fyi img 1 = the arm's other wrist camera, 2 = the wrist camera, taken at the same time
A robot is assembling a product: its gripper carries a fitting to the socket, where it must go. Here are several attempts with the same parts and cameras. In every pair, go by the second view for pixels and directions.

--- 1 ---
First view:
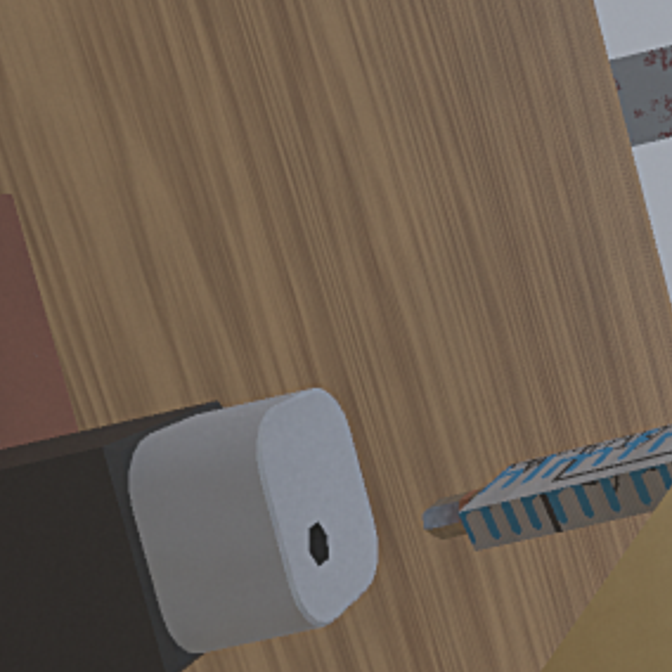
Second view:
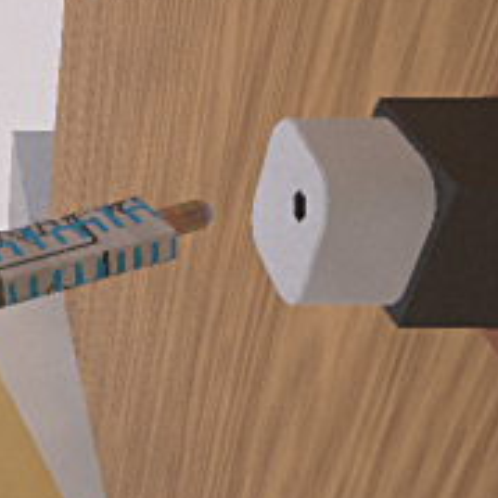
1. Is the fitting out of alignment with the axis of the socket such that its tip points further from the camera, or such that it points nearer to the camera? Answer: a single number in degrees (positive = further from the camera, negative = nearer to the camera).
11
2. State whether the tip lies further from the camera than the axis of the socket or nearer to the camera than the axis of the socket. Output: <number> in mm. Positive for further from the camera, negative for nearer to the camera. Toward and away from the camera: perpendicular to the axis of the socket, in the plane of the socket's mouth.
-1
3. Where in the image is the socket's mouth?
[299, 206]

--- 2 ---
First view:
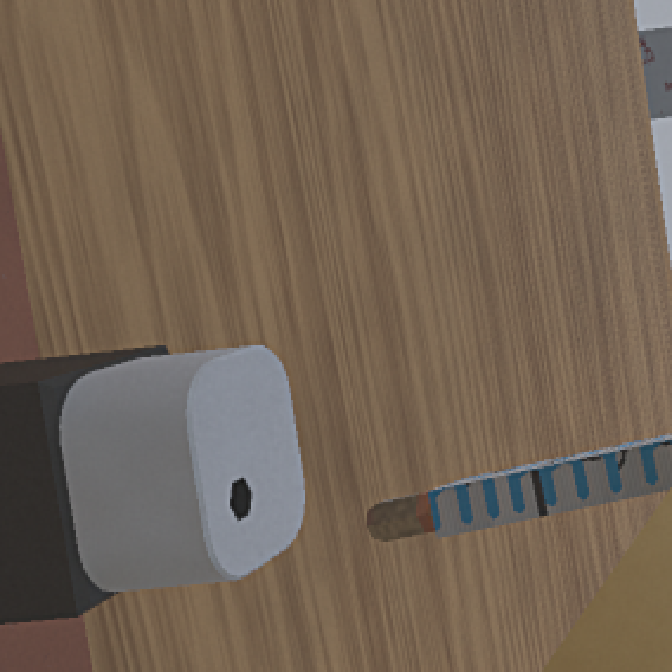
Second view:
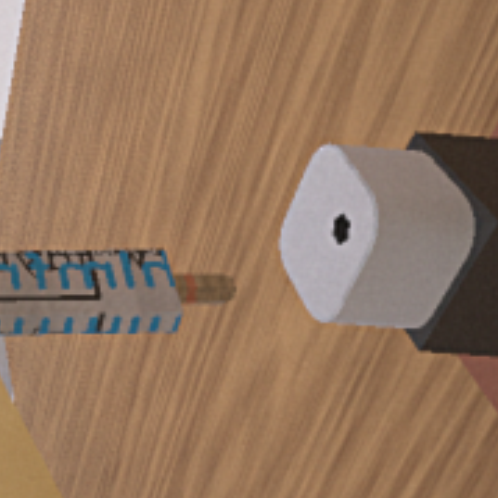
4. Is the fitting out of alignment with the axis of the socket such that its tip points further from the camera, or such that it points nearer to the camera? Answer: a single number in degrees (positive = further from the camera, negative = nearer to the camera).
-4
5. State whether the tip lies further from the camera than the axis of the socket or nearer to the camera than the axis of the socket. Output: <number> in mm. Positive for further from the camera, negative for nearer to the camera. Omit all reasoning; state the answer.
-13
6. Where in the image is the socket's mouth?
[341, 229]

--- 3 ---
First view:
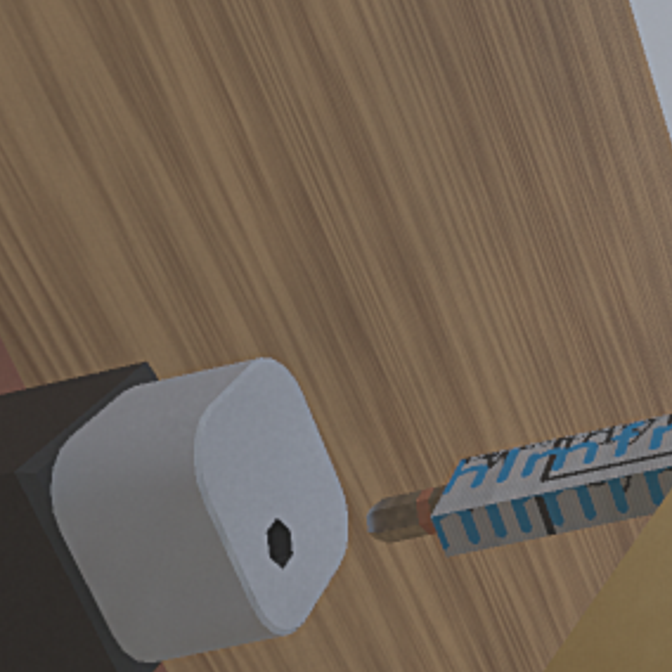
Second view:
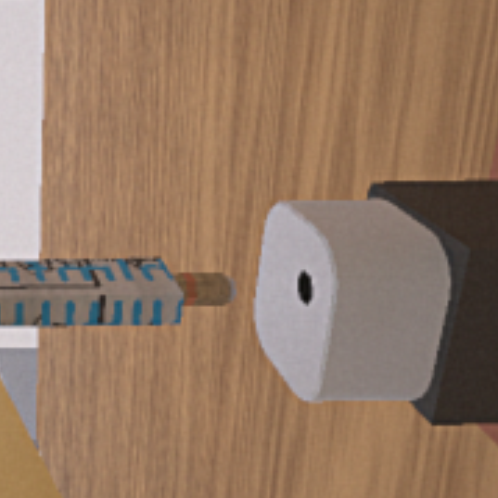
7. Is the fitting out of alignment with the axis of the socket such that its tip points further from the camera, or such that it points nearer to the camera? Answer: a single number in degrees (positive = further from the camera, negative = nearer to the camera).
0
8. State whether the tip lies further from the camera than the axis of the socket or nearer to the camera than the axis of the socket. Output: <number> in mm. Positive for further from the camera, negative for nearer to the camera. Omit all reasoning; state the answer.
0
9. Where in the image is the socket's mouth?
[305, 287]

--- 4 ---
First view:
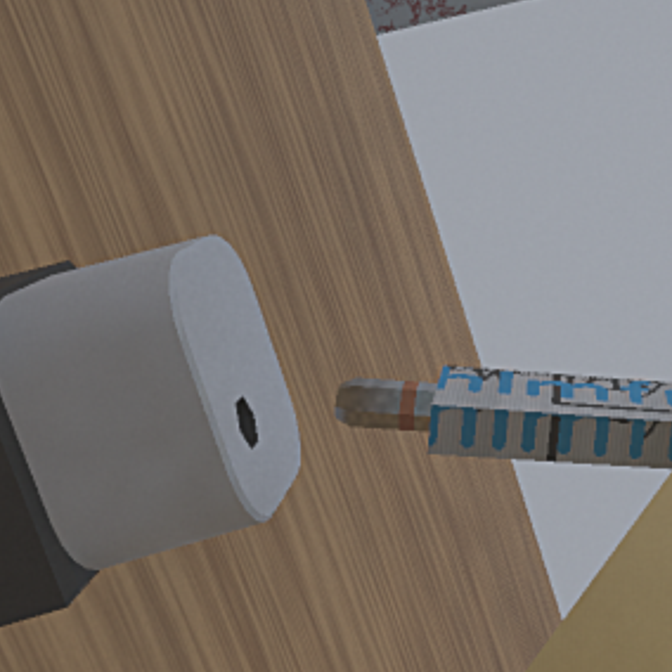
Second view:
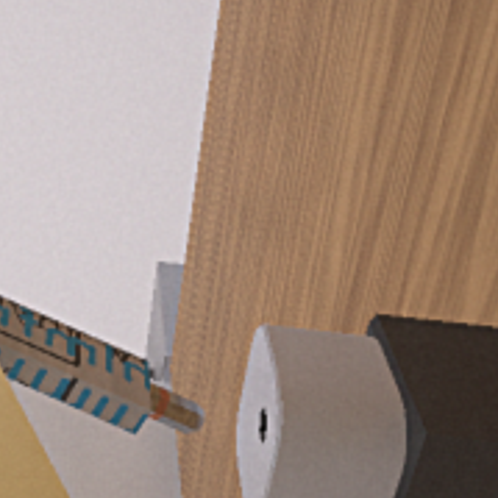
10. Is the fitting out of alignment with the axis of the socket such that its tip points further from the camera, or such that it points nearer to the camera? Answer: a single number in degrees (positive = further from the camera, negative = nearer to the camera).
14
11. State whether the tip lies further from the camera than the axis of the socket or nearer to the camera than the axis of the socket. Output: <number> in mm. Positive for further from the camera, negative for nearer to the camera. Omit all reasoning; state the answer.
-1
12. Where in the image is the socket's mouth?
[263, 424]
